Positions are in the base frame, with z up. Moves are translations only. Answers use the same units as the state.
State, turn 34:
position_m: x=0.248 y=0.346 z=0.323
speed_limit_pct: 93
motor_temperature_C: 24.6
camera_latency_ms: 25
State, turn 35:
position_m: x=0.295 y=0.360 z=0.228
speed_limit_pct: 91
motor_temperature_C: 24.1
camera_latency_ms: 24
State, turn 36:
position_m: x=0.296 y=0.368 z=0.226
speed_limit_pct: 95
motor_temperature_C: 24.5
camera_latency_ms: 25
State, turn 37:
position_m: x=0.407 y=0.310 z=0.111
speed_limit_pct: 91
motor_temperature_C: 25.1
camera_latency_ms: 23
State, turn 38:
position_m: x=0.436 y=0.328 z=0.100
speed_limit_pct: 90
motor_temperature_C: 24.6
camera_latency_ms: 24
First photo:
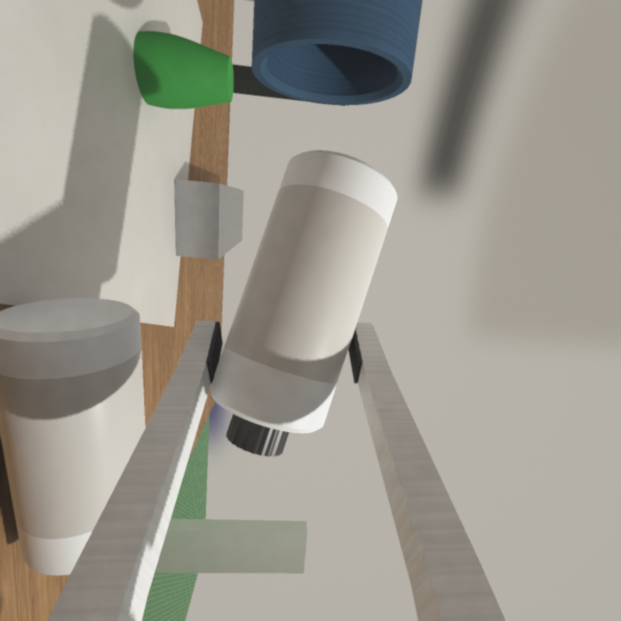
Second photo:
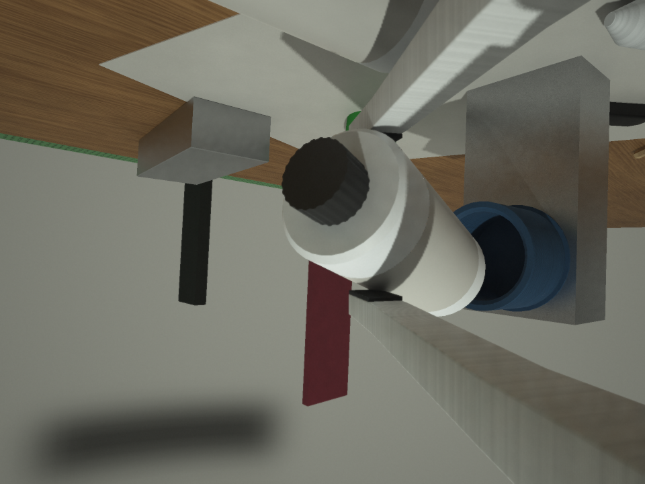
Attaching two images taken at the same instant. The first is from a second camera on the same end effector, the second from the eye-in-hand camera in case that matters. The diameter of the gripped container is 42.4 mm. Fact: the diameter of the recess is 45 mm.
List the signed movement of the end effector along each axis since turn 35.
x=0.141 y=-0.032 z=-0.128
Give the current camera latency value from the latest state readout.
24 ms
